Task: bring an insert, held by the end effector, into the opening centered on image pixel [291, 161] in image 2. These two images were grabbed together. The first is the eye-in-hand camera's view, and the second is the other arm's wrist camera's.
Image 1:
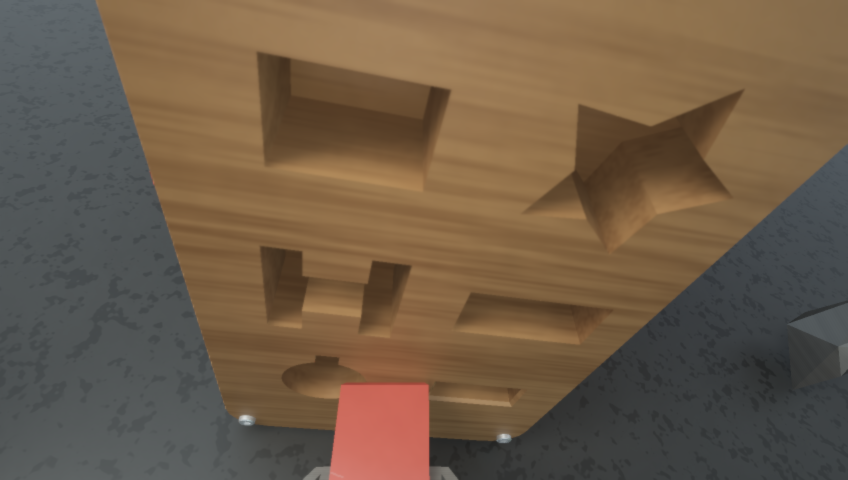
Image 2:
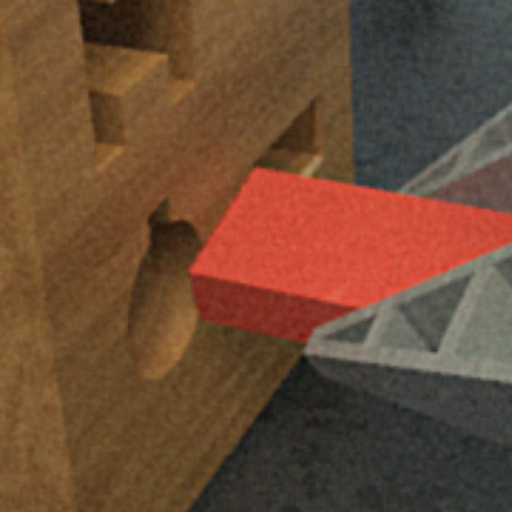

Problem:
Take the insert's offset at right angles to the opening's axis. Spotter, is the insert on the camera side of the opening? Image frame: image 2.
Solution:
Yes
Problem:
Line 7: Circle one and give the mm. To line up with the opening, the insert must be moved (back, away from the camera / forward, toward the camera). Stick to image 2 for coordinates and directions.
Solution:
Back, away from the camera, 19.6 mm
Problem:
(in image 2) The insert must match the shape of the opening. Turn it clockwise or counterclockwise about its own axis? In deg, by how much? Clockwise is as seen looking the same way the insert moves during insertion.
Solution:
Clockwise, 12°
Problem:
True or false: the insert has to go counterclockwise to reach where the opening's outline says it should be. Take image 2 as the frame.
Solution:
False.
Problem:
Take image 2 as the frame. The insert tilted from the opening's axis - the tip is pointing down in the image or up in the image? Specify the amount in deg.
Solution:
0°
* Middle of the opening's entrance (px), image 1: (475, 394)
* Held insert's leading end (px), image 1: (386, 387)
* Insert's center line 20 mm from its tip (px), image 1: (381, 474)
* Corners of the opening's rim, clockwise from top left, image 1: (437, 383), (523, 390), (509, 405), (429, 398)
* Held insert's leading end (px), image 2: (221, 240)
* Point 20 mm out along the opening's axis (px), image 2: (420, 183)
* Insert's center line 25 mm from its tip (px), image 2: (395, 275)
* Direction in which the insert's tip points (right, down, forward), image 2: [-0.92, -0.18, 0.34]
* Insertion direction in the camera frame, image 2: [-0.92, -0.17, 0.34]
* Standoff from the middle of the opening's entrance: 0.2 mm
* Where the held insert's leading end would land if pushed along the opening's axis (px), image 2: (220, 240)
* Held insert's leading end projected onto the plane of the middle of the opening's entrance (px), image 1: (386, 387)
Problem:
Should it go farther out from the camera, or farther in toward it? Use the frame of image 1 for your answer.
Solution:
Farther out from the camera, 5.2 mm.
